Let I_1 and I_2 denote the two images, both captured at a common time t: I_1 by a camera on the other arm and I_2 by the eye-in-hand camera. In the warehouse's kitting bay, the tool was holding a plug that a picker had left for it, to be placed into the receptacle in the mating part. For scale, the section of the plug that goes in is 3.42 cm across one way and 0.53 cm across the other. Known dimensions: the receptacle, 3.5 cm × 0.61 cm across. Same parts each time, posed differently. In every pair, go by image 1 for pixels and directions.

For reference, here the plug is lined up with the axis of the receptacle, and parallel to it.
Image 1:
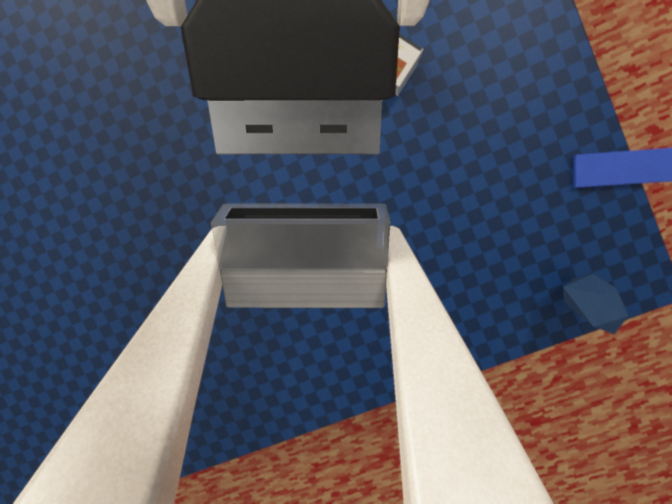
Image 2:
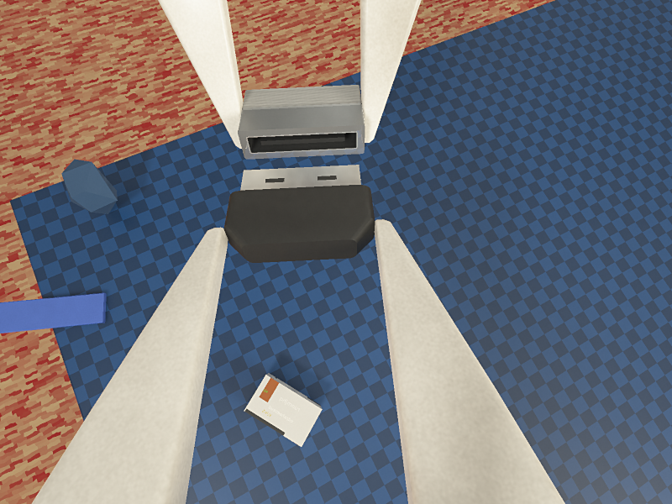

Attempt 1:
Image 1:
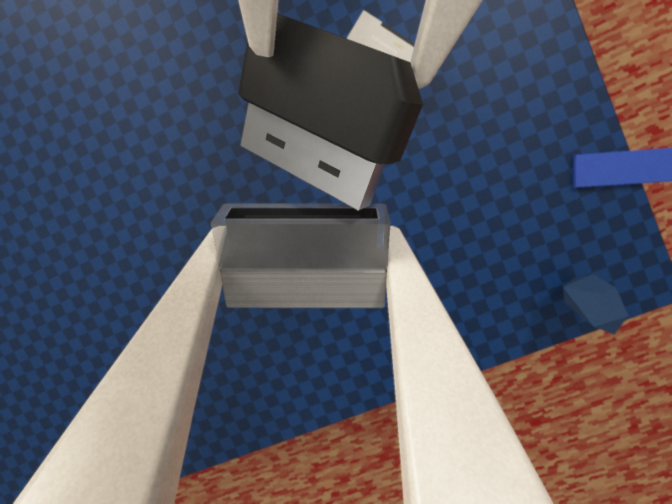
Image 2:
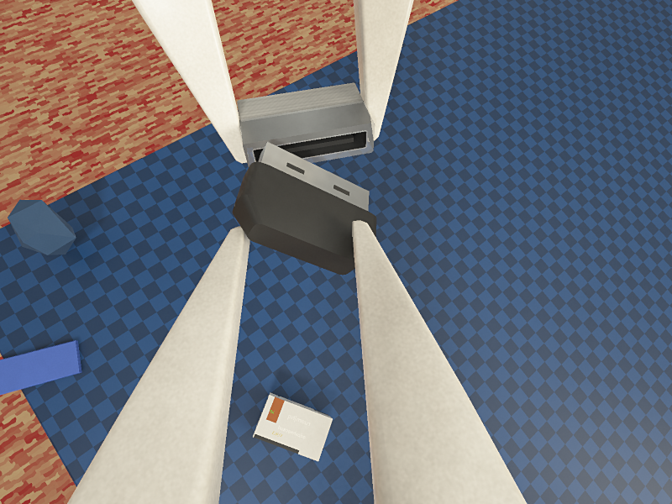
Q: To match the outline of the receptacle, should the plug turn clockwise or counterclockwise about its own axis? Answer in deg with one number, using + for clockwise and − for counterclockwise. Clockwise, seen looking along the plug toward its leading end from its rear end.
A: -31.7
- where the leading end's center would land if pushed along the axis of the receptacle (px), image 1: [304, 208]
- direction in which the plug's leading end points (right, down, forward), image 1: [-0.30, 0.83, 0.47]

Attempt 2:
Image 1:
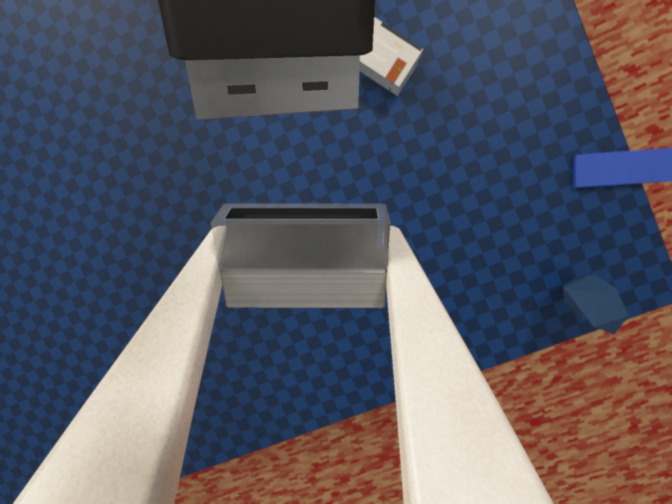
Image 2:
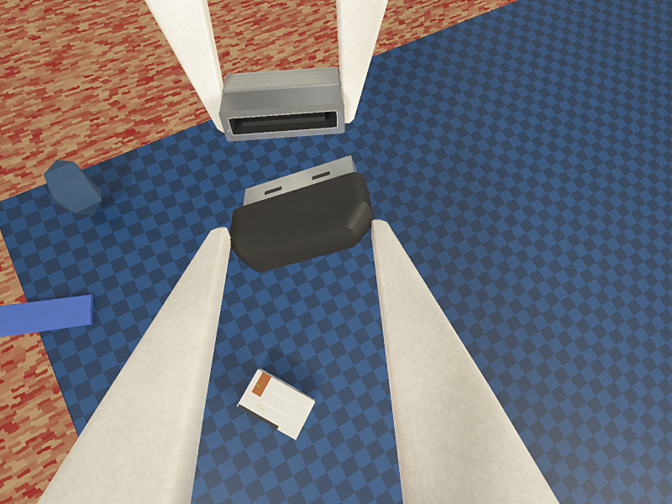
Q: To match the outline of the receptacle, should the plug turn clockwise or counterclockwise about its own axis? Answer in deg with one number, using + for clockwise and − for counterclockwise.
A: 16.7
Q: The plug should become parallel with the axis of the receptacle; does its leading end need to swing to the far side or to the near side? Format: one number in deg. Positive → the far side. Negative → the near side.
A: -4.0
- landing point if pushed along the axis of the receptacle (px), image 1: [286, 205]
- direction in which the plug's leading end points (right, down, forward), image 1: [-0.01, 0.83, 0.55]

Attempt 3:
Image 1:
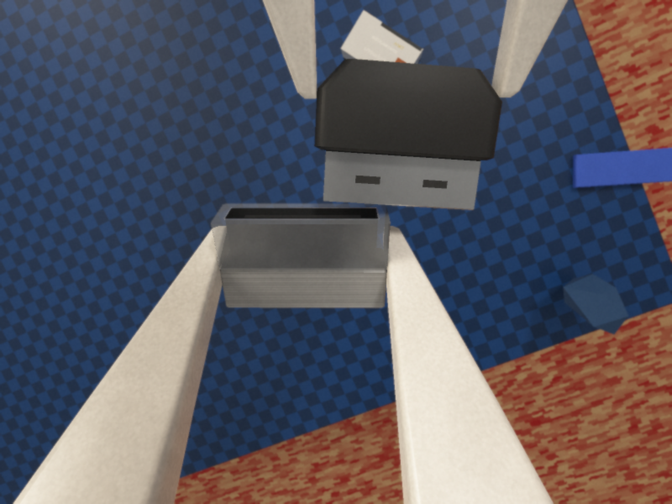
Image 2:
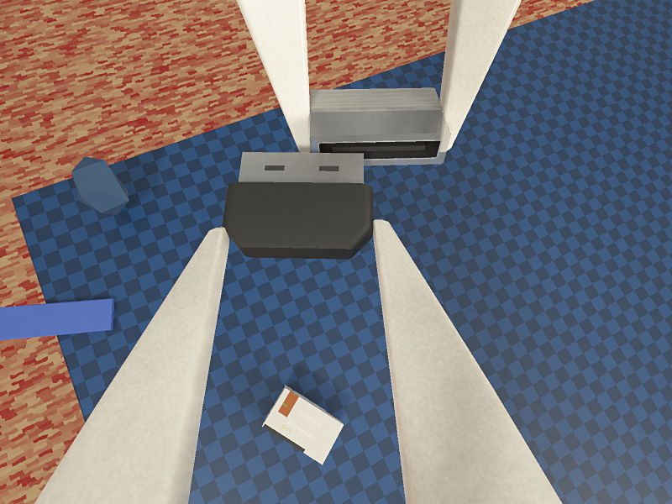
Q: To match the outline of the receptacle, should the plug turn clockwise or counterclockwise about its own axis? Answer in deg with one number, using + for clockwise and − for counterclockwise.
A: 1.9
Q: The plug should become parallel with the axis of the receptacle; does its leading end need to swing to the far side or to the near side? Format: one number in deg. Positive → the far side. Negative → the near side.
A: 16.5
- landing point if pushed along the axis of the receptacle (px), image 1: [396, 213]
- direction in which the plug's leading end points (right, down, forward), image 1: [-0.06, 0.97, 0.23]
